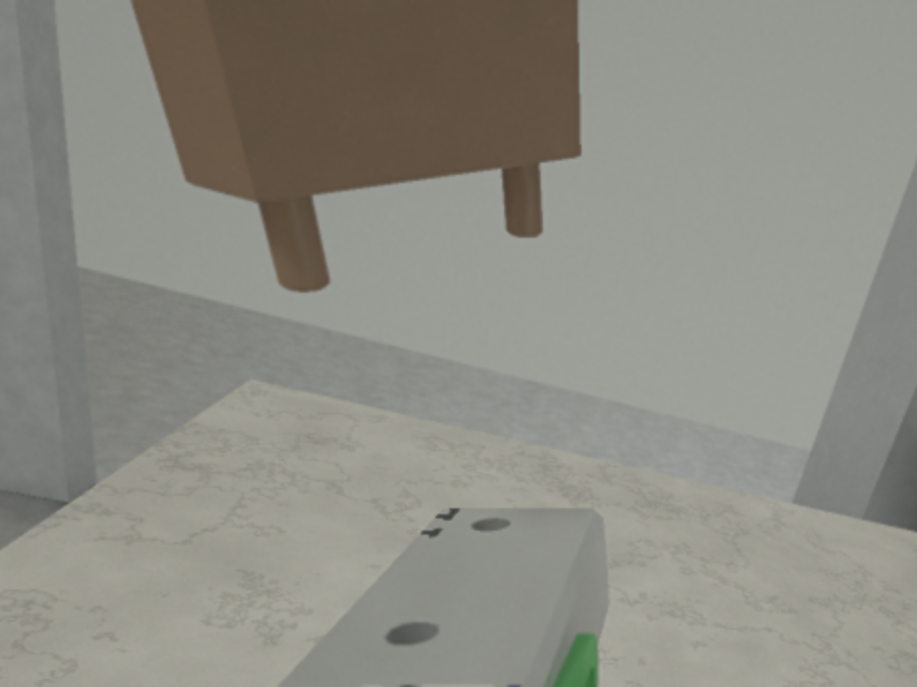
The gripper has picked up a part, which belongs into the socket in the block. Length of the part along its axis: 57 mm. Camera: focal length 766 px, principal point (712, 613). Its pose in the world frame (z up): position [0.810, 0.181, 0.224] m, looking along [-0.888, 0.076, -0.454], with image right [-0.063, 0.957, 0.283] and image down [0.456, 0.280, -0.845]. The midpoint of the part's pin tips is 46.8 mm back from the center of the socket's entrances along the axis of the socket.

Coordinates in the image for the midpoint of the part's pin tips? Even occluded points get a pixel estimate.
(429, 256)
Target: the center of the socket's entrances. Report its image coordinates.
(457, 570)
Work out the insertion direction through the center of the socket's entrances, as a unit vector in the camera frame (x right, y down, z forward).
[0.00, 0.89, 0.46]
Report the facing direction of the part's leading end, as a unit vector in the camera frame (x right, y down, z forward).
[-0.08, 0.78, 0.62]
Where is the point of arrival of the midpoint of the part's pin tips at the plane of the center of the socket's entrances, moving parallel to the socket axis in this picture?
(473, 543)
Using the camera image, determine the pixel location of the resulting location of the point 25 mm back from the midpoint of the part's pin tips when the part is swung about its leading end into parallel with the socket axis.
(398, 55)
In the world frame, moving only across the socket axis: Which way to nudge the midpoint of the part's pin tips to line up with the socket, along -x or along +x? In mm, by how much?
+x, 12 mm
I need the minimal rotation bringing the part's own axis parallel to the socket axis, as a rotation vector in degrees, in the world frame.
[5, -11, -3]
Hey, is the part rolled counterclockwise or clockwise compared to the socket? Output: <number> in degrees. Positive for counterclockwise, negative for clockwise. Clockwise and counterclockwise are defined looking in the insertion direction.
-29
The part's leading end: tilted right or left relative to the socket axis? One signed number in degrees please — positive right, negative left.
-1
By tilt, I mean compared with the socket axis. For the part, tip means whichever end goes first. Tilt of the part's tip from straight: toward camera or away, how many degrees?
Away, 12°
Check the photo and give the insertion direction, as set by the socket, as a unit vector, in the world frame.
[0.00, 0.28, -0.96]
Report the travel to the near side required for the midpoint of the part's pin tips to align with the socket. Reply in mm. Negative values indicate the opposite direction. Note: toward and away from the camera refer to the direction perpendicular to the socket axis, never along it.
+11
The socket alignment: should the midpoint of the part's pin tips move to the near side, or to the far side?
near side
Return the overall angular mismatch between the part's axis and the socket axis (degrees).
12°
